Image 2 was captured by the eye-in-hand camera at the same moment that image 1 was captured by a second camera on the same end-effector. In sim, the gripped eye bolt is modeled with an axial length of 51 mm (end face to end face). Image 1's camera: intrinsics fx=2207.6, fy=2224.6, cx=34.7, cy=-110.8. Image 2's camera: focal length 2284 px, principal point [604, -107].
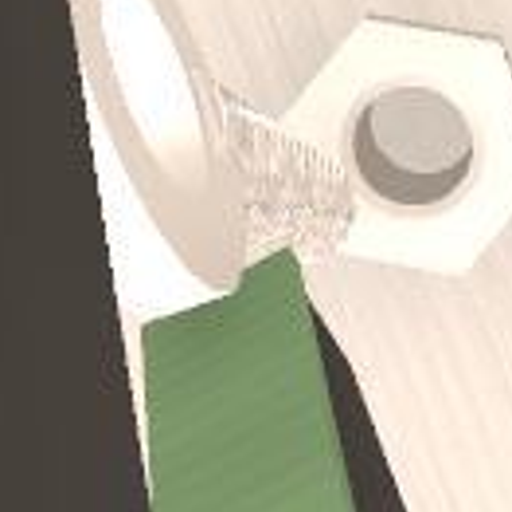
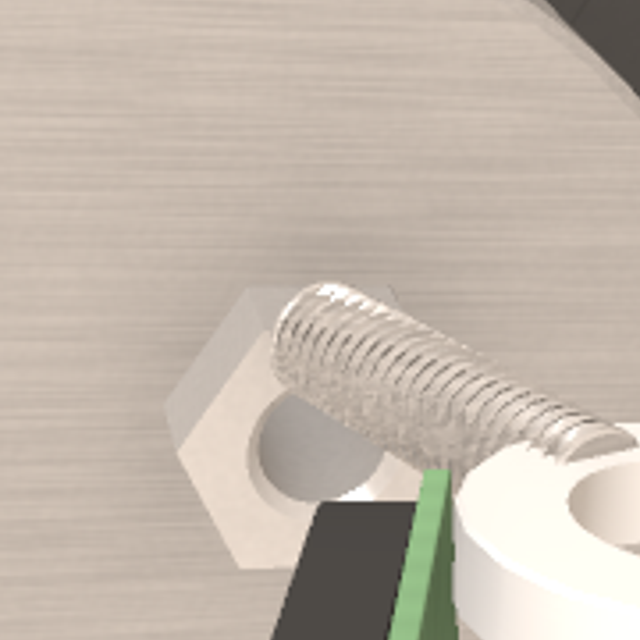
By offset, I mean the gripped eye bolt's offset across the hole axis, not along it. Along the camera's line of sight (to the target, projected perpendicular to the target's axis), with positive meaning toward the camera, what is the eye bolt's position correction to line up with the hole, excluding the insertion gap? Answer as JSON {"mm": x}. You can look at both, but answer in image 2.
{"mm": -9}
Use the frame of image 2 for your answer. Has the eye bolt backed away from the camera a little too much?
No
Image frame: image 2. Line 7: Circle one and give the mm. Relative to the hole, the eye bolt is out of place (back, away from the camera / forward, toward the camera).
Forward, toward the camera, 9 mm
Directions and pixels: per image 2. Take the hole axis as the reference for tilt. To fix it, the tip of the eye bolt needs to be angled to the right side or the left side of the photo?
It needs to be angled to the right side.
